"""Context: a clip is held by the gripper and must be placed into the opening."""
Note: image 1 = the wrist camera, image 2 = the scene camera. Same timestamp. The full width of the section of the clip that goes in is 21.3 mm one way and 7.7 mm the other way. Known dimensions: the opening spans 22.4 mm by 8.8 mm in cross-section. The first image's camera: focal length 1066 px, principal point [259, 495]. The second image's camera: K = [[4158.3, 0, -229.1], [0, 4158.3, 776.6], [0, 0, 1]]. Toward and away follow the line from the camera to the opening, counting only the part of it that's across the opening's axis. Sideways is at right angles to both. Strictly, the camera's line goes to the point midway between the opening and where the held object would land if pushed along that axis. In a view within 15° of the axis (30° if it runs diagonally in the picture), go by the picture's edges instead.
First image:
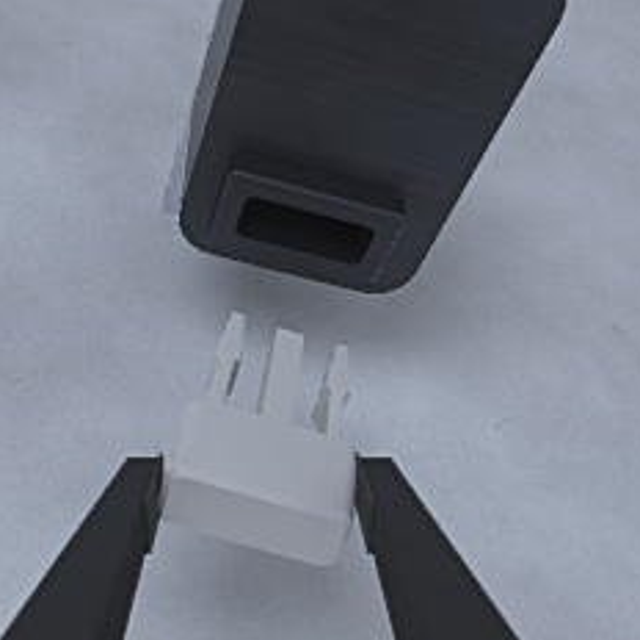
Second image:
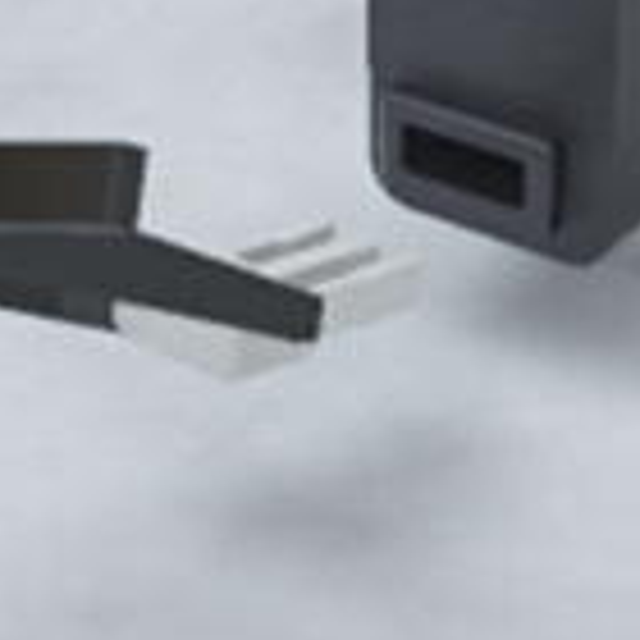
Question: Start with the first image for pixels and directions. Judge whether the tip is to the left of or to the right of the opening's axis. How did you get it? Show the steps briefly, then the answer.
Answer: Tip at [284, 349], opening at [305, 231]
Gap along the axis ≈ 21.3 mm
Pushed straight in, it lands at [288, 254]
Its miss has a component of 15.8 px to the left
Scale that way ≈ 5.97 px/mm
Offset = 15.8 / 5.97 = 2.6 mm
Final answer: left
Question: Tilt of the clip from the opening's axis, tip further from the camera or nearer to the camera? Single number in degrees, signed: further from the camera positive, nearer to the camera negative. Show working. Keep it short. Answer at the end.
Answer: Tip at [284, 349]
30 mm back along its center line: [262, 472]
If it were straight, that would be at [277, 507]
The difference has a component of 29.2 px nearer to the camera
At about 4.06 px/mm, that's 29.2 / 4.06 = 7.2 mm
Its tail end leans asin(7.2 / 30) = 14° that way, so its tip points further from the camera
Final answer: 14
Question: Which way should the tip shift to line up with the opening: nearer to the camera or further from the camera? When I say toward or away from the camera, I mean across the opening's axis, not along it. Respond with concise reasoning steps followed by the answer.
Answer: The first image: tip at [284, 349], opening at [305, 231]
The second image: tip at [370, 262], opening at [462, 166]
Let g be the gap along the axis, d the offset away from the first image's camera, and s the offset to the right in the first image
s ≈ -2.6 mm
In the first image it looks 18.0 mm out along the axis: 0.67 g + 0.74 d + 0.01 s = 18.0
In the second image it looks 3.0 mm across the axis (down is positive): 0.86 d + 0.51 s = 3.0
Solving: g = 21.3 mm, d = 5.0 mm
Final answer: nearer
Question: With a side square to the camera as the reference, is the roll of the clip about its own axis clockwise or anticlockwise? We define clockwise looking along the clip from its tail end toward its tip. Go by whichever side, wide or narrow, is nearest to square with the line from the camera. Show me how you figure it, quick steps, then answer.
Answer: Across its tip, its midline runs from [226, 331] to [341, 366]
Square to the camera, that would run from [224, 338] to [344, 359]
So it's rolled about 8° clockwise
Final answer: clockwise
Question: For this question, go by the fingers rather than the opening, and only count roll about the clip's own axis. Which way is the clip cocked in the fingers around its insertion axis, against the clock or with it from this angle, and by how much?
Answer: With the clock, 16°
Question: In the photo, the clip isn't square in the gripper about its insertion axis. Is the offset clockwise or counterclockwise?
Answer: Clockwise
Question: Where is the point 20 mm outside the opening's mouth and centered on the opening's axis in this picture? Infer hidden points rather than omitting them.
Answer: [302, 321]
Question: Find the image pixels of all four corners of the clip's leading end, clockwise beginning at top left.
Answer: [232, 311], [349, 347], [334, 385], [220, 350]
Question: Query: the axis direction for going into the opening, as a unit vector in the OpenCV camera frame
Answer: [0.04, -0.83, 0.56]
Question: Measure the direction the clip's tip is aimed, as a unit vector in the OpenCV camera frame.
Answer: [0.12, -0.66, 0.74]
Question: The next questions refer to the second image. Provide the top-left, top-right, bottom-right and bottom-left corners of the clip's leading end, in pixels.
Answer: [325, 217], [422, 258], [416, 307], [320, 266]
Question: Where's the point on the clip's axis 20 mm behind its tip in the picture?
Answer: [274, 293]
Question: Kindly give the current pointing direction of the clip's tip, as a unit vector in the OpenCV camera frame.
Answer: [0.77, -0.29, 0.57]
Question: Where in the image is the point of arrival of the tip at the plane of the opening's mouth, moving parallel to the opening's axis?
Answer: [455, 196]
